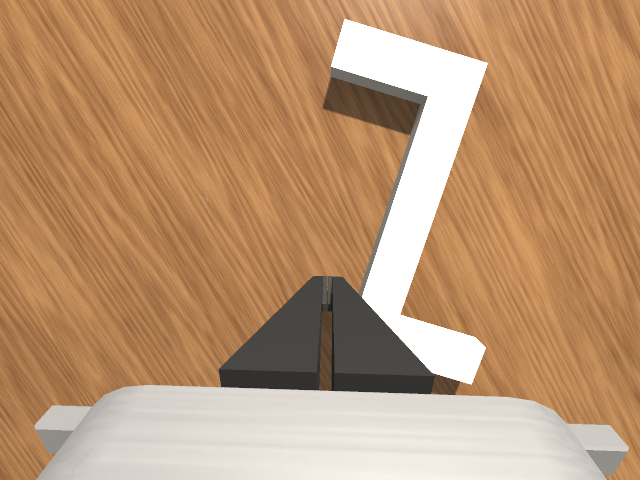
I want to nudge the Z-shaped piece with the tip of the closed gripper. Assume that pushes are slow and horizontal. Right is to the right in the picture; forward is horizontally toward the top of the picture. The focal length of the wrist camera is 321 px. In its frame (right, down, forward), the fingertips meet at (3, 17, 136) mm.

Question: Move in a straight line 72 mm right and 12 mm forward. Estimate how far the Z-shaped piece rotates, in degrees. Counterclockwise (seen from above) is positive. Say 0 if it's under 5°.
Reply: 44
